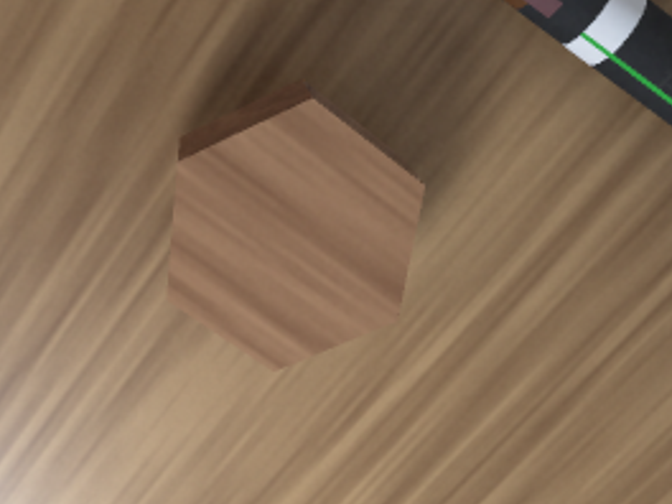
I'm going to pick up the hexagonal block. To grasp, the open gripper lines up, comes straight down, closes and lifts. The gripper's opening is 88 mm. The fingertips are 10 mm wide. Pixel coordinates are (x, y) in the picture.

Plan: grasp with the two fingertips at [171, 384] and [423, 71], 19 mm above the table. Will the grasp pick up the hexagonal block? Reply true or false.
true
